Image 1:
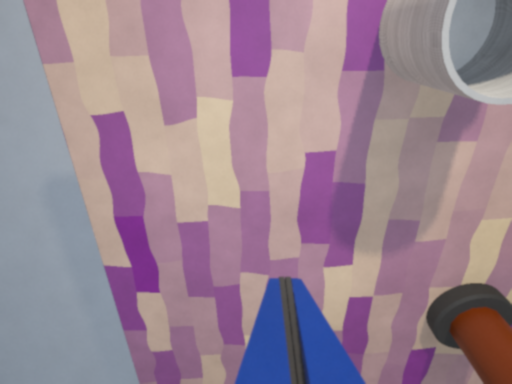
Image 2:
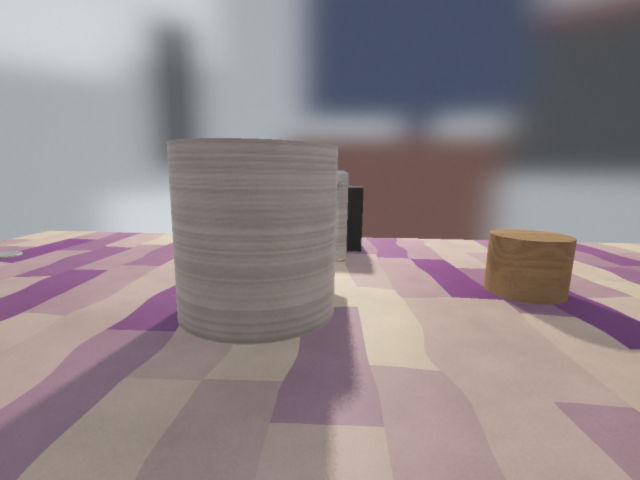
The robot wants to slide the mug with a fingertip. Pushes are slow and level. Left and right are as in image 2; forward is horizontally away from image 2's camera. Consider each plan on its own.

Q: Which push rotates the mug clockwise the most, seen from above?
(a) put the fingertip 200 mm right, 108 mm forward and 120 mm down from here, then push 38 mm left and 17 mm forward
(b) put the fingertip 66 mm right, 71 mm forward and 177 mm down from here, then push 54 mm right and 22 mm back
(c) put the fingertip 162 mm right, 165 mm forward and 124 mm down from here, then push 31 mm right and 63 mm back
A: (c)

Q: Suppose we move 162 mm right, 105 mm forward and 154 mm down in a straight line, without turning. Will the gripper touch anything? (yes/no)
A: yes

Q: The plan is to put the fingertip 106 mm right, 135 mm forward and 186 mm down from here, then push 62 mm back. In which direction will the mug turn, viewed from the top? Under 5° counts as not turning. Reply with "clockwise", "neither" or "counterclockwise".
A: counterclockwise
